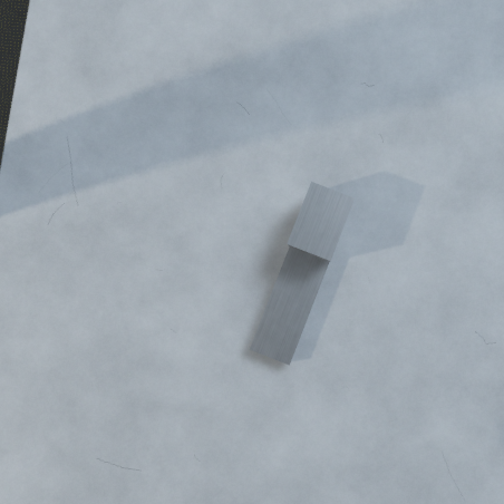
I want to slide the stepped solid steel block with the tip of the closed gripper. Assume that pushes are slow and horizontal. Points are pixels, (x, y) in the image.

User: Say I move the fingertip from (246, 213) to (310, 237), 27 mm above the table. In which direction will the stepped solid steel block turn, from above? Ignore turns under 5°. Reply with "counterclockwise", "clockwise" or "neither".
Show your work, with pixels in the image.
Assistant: In the image, it goes mostly right.
The center of mass is at (309, 252).
The push's line passes above the center of mass.
Pushing right, above the center of mass, turns it clockwise.
Answer: clockwise
